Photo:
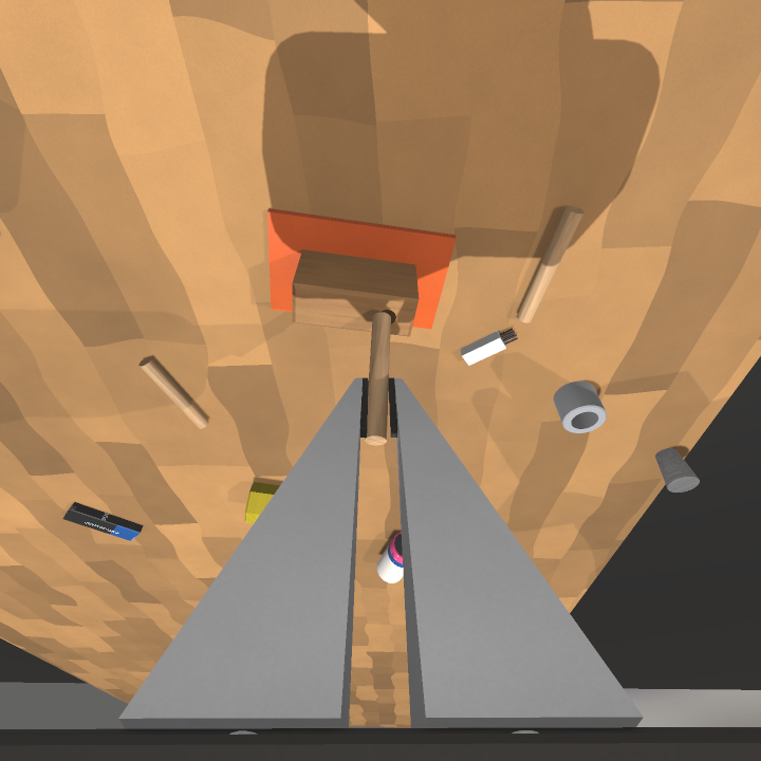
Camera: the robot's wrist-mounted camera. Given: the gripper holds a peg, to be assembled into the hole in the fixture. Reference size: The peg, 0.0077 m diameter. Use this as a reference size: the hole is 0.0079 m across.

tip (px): x=381, y=318
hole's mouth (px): x=387, y=317
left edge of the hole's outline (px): x=377, y=317
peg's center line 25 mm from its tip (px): x=379, y=367
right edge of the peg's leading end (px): x=390, y=318
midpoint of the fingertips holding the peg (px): x=378, y=381
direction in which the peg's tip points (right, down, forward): [0.04, -0.84, 0.55]
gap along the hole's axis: 3 mm
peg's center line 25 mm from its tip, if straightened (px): x=380, y=356
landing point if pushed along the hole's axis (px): x=381, y=313
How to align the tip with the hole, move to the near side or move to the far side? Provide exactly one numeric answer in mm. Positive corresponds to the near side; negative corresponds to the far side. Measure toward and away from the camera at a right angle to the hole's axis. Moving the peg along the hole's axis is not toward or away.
-2
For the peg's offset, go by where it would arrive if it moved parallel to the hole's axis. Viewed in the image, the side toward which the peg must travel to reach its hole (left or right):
Right
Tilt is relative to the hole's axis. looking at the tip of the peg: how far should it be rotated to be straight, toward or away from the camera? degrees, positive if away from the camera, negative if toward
+13°
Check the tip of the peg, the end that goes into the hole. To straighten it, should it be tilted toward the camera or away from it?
Away from it
